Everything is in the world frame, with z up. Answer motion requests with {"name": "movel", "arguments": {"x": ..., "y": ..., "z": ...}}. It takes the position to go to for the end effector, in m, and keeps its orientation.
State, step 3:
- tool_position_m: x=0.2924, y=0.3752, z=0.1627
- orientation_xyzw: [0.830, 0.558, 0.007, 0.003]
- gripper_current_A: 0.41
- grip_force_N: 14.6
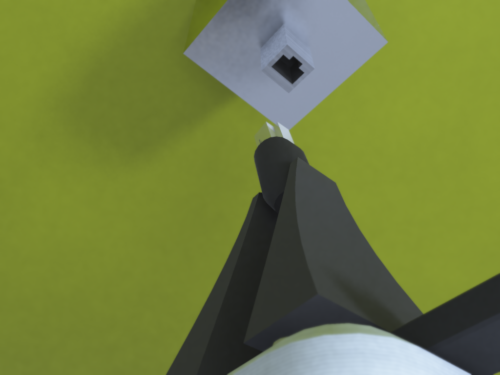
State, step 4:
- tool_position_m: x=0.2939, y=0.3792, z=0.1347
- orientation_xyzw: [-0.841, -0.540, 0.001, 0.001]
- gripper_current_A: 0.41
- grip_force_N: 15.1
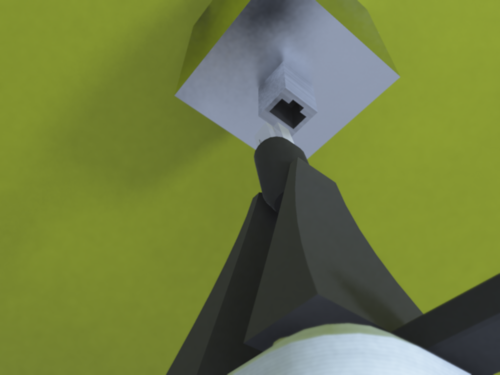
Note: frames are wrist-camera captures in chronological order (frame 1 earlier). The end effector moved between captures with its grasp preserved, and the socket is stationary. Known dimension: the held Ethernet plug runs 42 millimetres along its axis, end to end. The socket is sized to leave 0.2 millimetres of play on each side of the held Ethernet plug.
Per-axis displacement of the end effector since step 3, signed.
x=0.0015, y=0.0040, z=-0.0280
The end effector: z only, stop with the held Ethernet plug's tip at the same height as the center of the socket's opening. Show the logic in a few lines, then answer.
Now at x=0.2939, y=0.3792, z=0.1347
Move by x=0.0000, y=0.0000, z=-0.0117
x: 0.2939 + 0.0000 = 0.2939
y: 0.3792 + 0.0000 = 0.3792
z: 0.1347 - 0.0117 = 0.1230
Answer: {"name": "movel", "arguments": {"x": 0.2939, "y": 0.3792, "z": 0.1230}}
